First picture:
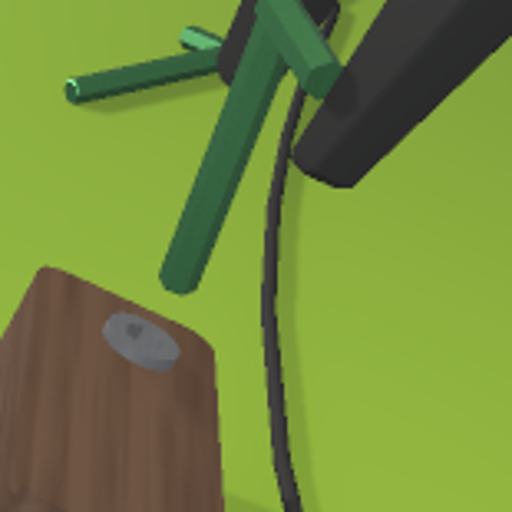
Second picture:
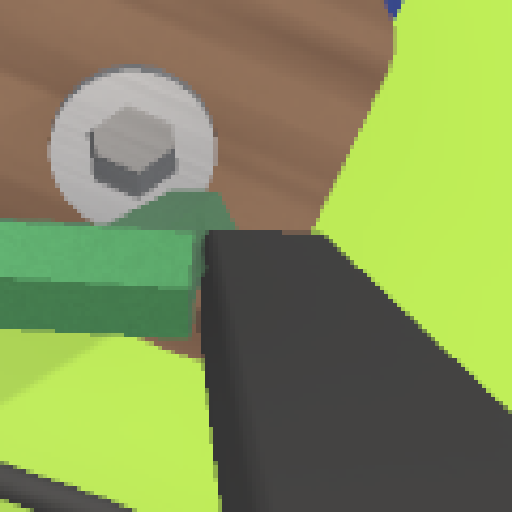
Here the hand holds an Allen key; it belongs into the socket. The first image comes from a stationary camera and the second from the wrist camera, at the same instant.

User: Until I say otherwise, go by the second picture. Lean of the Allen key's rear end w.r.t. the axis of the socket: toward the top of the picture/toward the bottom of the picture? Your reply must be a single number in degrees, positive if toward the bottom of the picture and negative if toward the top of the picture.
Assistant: -13

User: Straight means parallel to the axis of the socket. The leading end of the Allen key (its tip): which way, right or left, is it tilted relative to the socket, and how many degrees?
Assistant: Right, 5°

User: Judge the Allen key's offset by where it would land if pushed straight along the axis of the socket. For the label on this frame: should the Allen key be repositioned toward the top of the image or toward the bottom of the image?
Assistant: Top

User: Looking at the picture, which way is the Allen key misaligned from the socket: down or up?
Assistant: Down

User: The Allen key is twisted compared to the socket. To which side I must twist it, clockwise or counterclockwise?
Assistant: Clockwise
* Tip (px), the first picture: (176, 285)
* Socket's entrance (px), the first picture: (144, 336)
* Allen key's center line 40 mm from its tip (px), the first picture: (273, 37)
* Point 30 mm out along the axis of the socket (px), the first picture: (250, 154)
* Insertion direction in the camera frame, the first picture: [-0.42, 0.78, 0.46]
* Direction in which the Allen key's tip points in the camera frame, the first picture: [-0.24, 0.75, 0.61]
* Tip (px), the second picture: (194, 229)
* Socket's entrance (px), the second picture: (132, 152)
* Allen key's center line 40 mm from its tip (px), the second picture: (138, 275)
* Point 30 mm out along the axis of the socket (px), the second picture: (127, 287)
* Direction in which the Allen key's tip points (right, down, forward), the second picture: [0.12, -0.06, 0.99]
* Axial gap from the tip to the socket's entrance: 7 mm
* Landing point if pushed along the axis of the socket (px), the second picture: (192, 200)
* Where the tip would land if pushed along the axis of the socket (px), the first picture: (153, 324)
